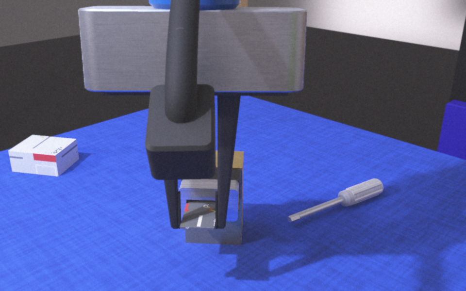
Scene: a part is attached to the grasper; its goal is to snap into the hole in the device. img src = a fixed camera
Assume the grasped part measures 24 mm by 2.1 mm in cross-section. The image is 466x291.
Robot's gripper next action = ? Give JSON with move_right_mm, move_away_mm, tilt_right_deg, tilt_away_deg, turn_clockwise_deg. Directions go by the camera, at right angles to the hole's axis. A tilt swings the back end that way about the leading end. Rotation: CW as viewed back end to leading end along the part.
{"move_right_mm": -0.3, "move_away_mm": 0.4, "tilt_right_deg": 0, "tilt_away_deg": 0, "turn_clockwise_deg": 0}

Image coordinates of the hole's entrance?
(202, 202)

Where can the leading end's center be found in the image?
(202, 205)

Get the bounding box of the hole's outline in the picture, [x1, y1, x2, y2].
[186, 199, 219, 204]

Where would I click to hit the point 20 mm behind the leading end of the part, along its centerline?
(199, 219)

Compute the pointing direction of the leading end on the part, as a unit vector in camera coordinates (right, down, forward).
[0.06, -0.40, 0.91]

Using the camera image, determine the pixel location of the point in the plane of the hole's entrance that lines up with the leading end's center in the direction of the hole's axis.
(203, 201)

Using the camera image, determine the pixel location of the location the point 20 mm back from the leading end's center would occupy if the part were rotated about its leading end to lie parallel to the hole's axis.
(199, 219)

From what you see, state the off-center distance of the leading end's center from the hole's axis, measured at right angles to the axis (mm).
0.5
